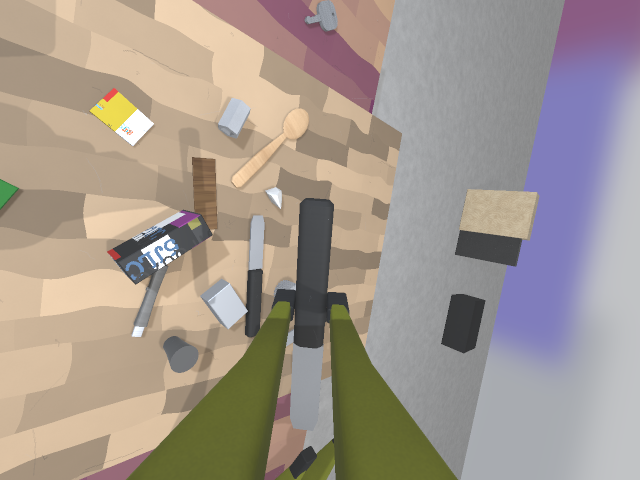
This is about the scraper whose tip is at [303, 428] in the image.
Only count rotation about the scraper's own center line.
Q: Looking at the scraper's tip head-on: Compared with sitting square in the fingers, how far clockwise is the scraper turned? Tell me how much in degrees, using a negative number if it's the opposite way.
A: -5

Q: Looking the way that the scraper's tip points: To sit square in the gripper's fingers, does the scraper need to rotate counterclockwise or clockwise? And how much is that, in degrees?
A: 5 deg counterclockwise
